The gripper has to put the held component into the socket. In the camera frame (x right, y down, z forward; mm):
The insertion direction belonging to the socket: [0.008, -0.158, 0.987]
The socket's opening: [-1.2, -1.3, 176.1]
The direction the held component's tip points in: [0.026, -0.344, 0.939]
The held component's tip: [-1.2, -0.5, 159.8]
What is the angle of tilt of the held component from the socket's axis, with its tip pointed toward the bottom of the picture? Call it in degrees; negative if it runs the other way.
-11
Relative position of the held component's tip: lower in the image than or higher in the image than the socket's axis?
higher
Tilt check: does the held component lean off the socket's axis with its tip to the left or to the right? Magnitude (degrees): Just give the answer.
right, 1 degree
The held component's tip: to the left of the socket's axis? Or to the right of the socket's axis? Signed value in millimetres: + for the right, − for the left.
0.1
